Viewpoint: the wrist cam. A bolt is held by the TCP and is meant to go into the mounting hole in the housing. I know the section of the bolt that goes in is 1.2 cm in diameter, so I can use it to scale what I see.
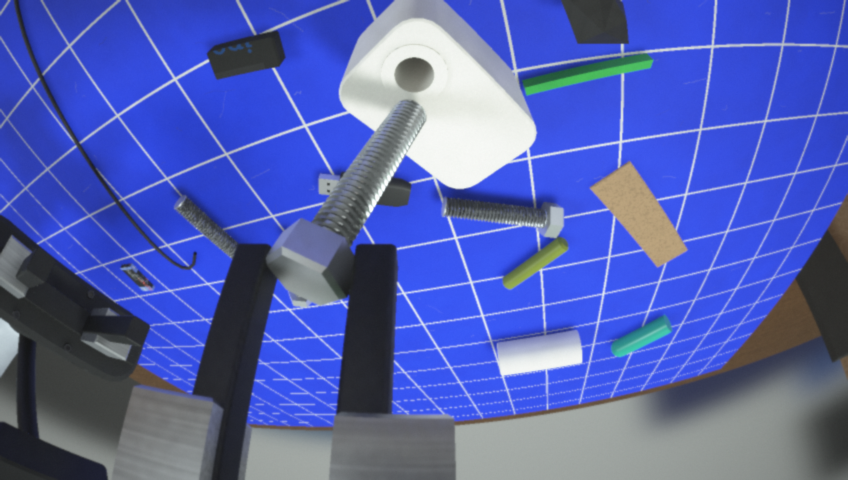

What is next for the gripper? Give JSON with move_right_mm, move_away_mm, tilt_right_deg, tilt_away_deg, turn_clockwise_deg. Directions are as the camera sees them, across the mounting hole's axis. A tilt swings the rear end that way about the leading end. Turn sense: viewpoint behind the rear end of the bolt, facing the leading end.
{"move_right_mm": 0.6, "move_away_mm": -12.0, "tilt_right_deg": 19, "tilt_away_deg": -2, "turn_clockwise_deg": 0}
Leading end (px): (410, 113)
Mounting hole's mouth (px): (414, 75)
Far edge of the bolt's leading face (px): (410, 127)
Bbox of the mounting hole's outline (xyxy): [394, 57, 434, 92]
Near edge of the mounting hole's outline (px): (415, 57)
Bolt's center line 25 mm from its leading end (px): (381, 156)
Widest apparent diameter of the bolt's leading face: 34 px
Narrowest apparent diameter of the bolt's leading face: 26 px
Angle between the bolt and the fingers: 19°
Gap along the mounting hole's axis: 5.6 mm
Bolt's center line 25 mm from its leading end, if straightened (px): (408, 158)
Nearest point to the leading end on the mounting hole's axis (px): (413, 82)
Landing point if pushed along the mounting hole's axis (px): (411, 105)
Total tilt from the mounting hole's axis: 19°
